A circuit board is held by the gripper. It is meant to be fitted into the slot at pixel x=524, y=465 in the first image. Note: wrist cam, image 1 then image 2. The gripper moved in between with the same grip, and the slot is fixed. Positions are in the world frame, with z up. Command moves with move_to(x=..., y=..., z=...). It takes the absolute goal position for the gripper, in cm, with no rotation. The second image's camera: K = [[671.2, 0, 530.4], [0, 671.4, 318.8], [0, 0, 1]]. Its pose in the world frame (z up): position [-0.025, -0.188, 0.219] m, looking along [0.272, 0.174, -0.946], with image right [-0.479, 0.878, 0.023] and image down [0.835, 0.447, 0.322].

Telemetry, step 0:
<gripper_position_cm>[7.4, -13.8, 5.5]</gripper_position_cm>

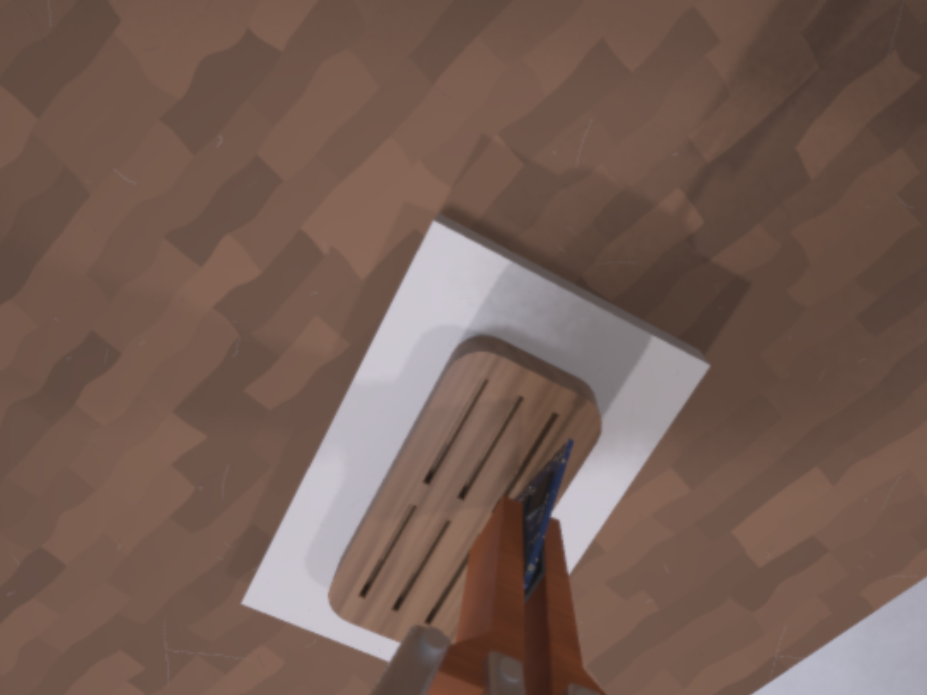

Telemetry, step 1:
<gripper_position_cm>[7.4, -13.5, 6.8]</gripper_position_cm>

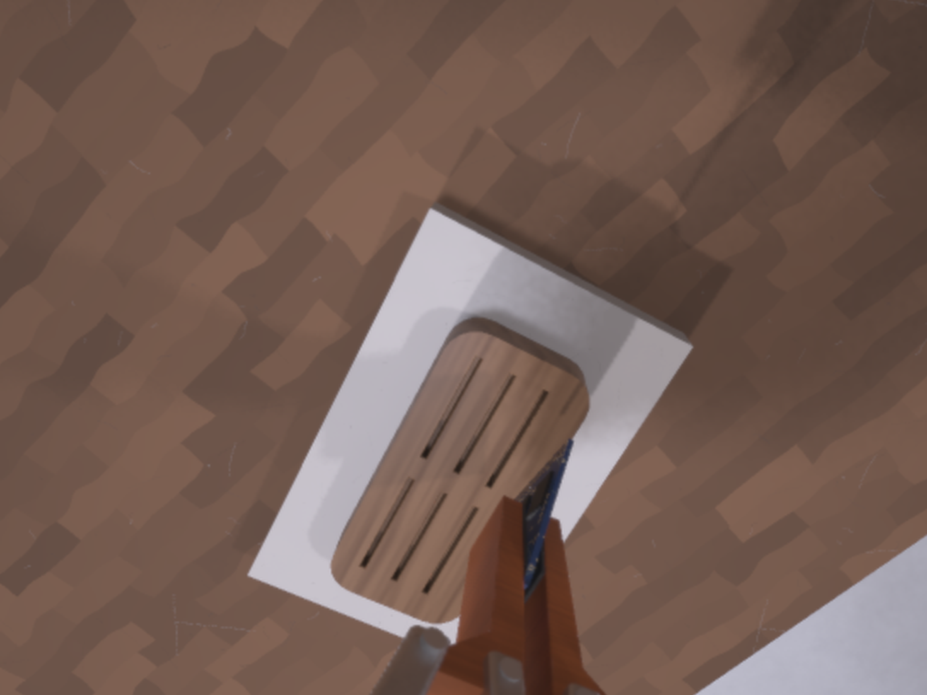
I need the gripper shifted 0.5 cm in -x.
move_to(x=6.9, y=-13.5, z=6.8)
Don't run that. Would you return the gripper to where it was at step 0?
move_to(x=7.4, y=-13.8, z=5.5)
